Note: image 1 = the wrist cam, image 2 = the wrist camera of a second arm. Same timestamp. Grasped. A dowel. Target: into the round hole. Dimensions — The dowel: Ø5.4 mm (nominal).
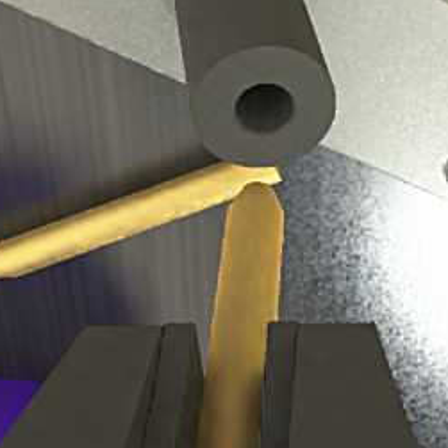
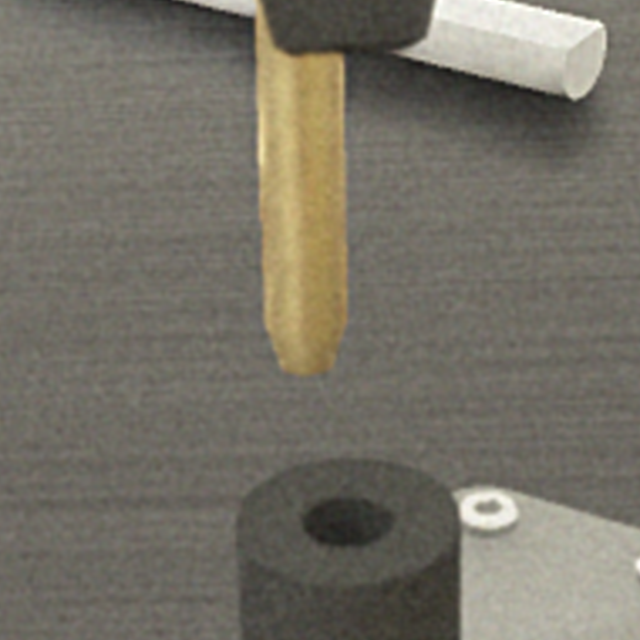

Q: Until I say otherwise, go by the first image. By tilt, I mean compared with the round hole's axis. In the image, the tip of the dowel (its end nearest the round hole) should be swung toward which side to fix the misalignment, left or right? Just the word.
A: left

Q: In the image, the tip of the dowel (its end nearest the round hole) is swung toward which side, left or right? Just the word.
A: right

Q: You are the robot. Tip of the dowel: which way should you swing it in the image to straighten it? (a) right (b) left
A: b

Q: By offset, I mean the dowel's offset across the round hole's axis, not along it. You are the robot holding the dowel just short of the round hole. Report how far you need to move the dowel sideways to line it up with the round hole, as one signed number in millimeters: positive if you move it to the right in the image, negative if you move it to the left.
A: +3 mm

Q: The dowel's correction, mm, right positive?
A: 3 mm

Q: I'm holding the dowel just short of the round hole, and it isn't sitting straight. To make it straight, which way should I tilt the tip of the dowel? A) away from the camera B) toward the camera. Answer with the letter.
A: B

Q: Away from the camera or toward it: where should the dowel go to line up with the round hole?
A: Toward it

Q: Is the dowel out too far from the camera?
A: Yes
